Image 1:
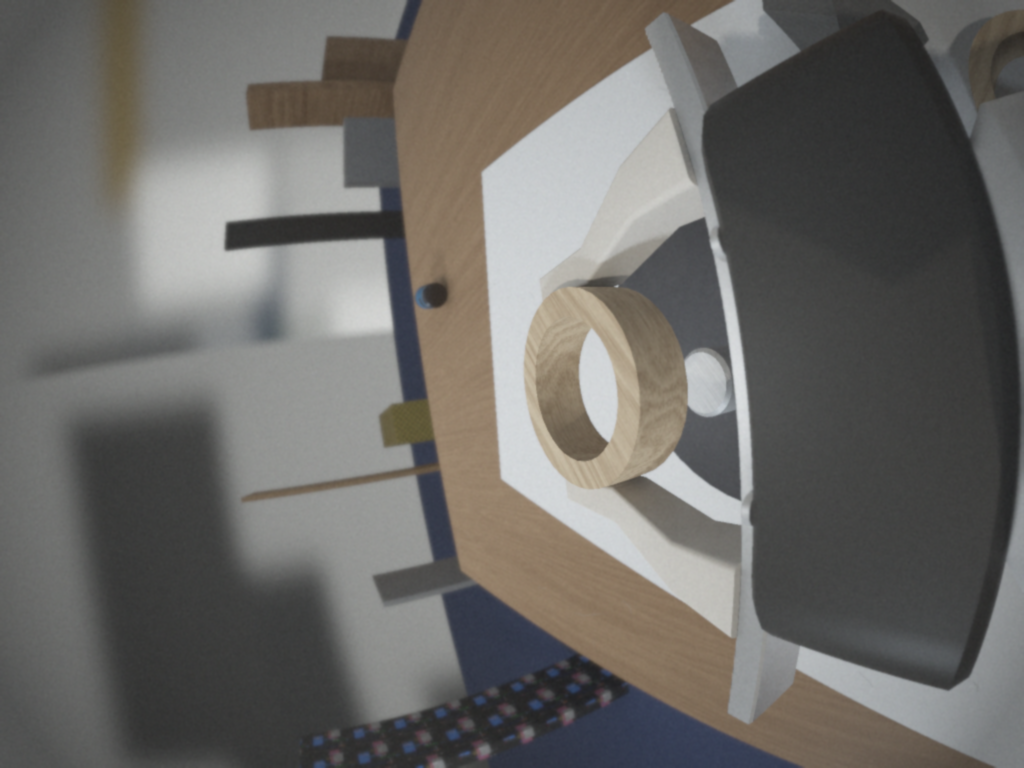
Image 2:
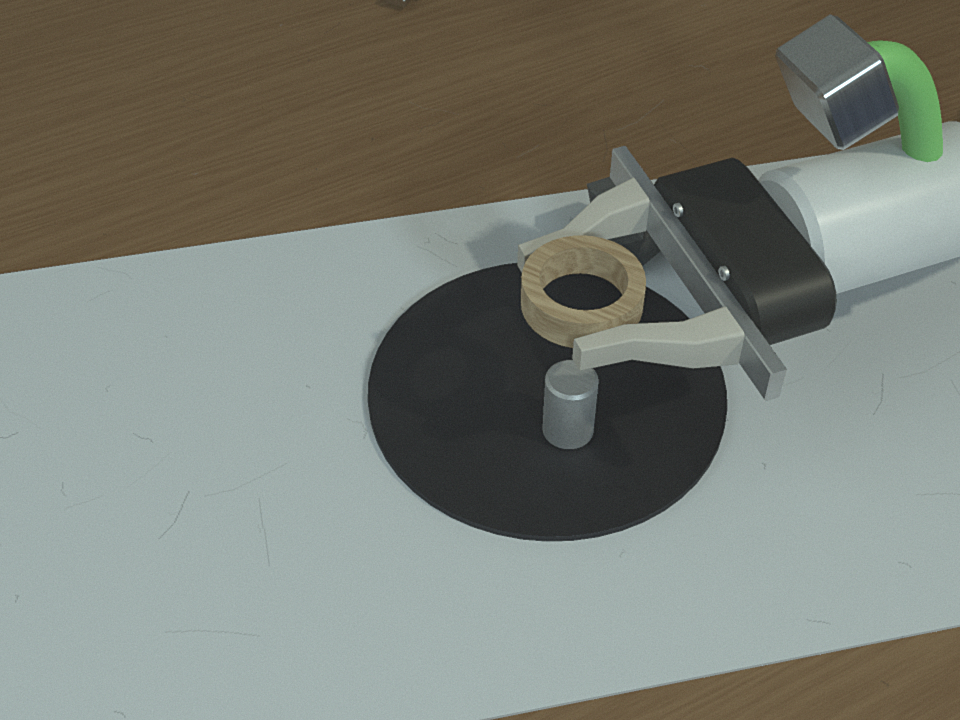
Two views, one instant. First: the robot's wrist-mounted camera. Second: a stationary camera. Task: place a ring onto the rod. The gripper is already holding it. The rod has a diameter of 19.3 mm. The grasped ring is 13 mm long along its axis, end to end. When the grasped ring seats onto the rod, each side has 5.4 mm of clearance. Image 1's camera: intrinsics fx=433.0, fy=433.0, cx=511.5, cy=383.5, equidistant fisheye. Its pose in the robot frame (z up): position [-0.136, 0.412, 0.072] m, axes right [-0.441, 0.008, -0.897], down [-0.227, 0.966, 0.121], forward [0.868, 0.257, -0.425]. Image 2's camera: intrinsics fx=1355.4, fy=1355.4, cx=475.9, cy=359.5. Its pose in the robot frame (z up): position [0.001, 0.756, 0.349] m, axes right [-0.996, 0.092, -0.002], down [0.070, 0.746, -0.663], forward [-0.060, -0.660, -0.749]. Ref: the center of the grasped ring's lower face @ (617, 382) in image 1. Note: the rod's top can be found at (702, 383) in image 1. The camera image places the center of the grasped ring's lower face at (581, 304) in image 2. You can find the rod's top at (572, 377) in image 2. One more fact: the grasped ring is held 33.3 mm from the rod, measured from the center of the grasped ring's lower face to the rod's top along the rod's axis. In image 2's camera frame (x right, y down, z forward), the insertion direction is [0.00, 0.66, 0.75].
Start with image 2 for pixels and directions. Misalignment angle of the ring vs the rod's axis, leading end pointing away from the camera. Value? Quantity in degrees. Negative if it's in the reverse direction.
0
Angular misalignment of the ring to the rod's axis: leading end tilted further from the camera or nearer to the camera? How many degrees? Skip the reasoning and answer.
0 degrees
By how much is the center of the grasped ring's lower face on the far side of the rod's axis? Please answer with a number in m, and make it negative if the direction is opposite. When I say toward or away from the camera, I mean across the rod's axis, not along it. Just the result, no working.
0.005
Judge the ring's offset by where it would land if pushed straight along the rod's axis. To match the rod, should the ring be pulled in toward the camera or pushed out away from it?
Pulled in
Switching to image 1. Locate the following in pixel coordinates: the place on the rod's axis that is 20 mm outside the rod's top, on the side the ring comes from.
(651, 392)
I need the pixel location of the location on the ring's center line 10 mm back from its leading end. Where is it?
(581, 388)
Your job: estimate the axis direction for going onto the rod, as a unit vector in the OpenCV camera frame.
[0.90, -0.12, 0.42]
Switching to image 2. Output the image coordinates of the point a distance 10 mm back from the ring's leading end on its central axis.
(583, 283)
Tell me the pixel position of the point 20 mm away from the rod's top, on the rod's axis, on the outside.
(574, 340)
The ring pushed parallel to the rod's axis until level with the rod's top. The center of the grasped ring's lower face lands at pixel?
(576, 367)
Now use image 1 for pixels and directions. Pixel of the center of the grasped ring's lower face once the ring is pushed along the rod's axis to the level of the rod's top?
(710, 367)
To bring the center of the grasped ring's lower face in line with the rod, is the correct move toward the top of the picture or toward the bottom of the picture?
down
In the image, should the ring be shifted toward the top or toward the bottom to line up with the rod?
Toward the bottom
